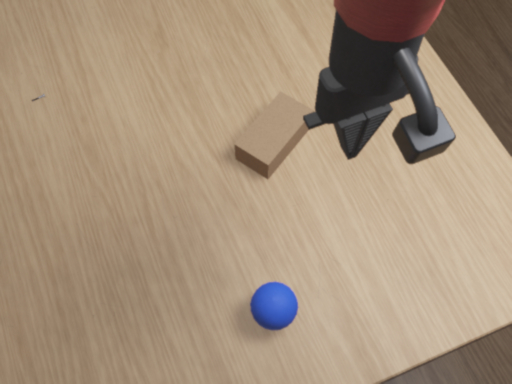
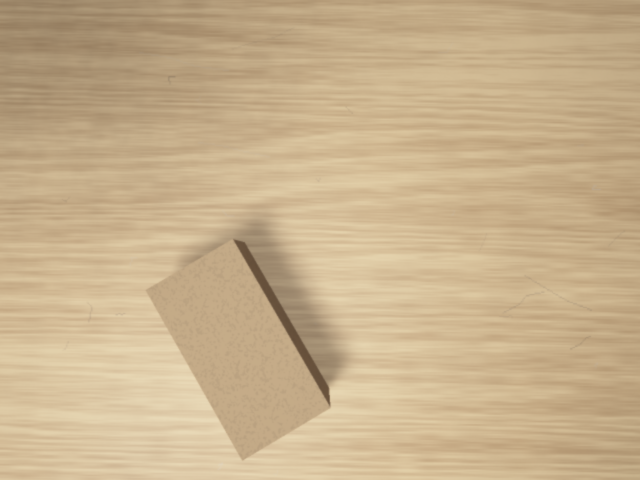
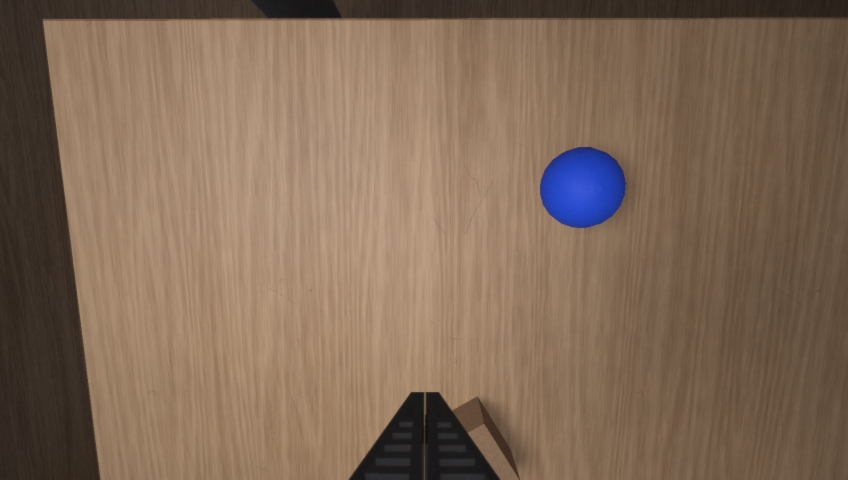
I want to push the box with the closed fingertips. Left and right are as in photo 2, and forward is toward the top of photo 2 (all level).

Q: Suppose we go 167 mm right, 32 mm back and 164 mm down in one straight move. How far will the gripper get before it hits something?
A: About 216 mm
